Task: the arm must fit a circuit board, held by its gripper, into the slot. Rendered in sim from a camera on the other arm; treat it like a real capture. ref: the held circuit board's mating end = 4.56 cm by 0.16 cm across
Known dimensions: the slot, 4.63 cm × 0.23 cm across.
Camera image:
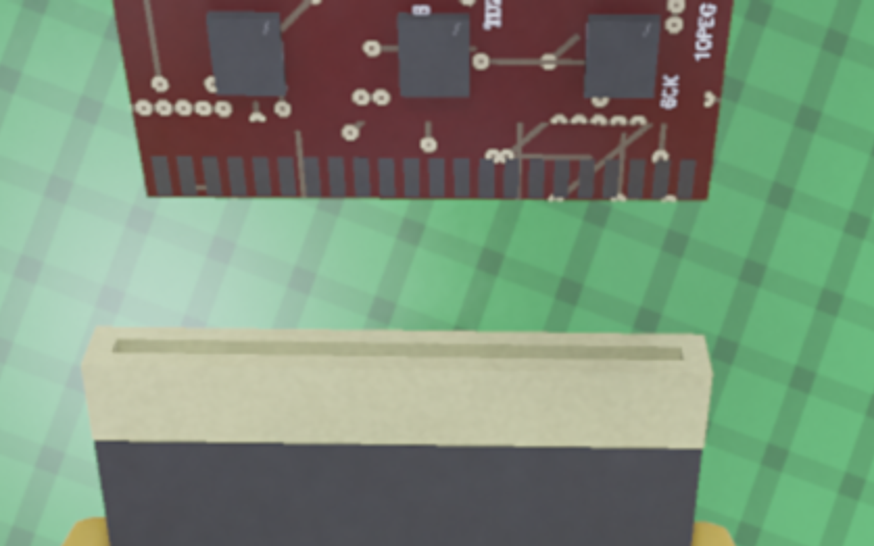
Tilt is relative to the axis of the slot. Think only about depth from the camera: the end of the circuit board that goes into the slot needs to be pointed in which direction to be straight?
Toward the camera
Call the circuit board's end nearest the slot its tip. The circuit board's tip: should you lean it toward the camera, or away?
toward
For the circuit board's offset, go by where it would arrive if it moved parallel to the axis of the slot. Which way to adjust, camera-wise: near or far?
Near.
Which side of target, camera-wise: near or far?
Far.
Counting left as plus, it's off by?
-2.5 mm
